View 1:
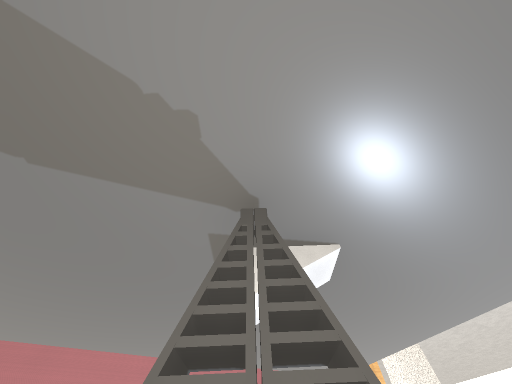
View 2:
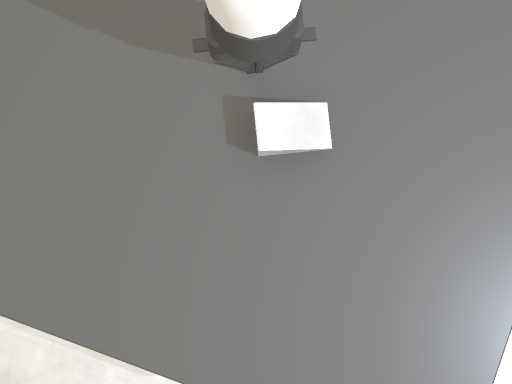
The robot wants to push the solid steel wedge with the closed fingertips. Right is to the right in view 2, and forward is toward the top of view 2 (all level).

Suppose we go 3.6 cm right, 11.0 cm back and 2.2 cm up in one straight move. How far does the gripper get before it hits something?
About 3.6 cm
